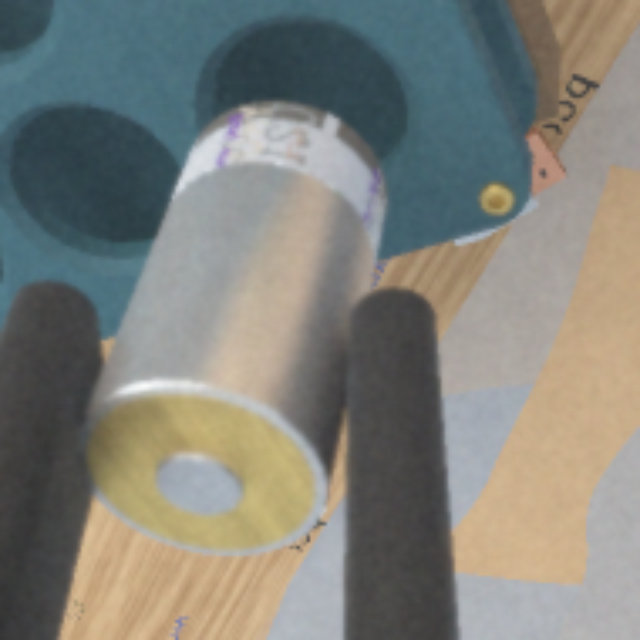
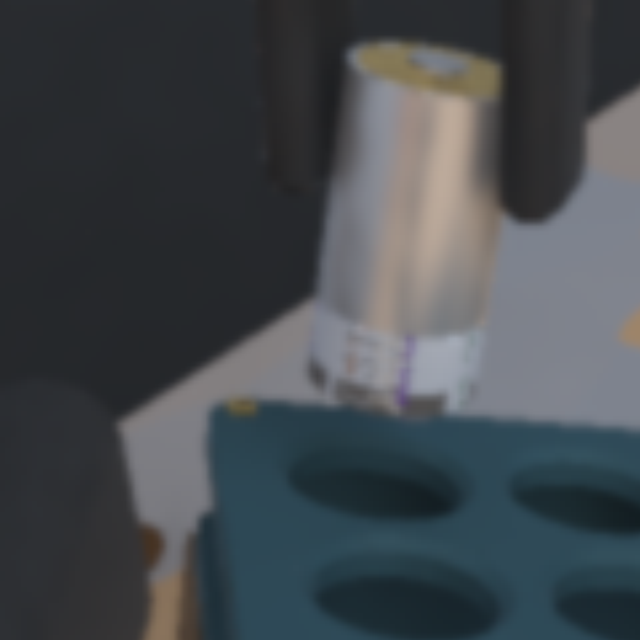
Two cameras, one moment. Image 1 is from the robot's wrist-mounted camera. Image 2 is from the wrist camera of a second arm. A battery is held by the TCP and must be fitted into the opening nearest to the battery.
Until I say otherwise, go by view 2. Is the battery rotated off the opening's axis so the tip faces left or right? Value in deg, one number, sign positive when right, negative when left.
0

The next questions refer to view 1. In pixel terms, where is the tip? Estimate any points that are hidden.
(287, 188)

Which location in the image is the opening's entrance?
(306, 121)

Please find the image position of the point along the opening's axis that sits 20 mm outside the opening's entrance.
(281, 207)

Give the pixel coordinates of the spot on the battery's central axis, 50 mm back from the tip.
(200, 477)

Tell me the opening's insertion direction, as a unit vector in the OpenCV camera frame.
[0.15, -0.70, 0.69]

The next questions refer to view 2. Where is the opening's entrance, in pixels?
(377, 474)

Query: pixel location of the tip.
(390, 383)

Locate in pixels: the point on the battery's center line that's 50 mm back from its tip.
(436, 69)

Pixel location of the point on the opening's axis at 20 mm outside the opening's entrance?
(394, 359)

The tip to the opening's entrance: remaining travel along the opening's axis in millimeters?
16.0 mm

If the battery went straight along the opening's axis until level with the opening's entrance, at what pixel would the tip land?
(376, 474)

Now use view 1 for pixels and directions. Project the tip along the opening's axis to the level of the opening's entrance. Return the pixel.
(307, 120)
